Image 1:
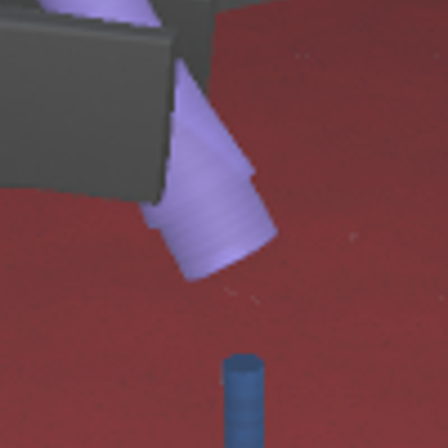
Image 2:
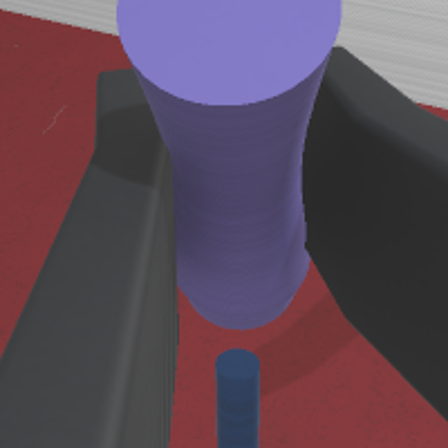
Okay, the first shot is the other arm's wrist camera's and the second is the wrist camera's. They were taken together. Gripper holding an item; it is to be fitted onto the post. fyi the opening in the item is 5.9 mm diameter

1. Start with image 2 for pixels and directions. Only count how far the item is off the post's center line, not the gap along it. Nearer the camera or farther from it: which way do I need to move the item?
Farther from it.
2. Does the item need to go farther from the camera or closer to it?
Farther from the camera, by 1 mm.
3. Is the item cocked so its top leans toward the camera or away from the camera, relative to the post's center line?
Toward
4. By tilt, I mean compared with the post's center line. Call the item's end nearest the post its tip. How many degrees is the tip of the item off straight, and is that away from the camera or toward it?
31°, away from the camera
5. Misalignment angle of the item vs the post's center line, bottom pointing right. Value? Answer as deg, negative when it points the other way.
1
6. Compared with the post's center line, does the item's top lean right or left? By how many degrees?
Left, 1 deg
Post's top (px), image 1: (243, 363)
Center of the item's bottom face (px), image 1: (232, 256)
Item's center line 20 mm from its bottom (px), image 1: (160, 122)
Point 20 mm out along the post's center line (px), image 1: (241, 227)
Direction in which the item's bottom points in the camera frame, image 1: [0.48, 0.87, 0.13]
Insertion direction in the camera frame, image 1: [0.05, 0.90, 0.43]
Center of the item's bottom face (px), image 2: (239, 275)
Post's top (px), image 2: (237, 364)
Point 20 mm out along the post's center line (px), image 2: (237, 241)
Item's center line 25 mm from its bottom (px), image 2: (235, 189)
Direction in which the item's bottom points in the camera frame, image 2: [0.12, 0.40, 0.91]
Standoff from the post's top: 16 mm
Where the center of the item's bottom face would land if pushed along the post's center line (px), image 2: (239, 370)
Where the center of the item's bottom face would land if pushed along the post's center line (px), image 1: (234, 362)
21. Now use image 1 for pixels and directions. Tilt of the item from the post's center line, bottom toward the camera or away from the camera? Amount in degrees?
Toward, 15 deg
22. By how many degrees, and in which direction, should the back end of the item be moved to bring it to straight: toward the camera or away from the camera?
15°, toward the camera
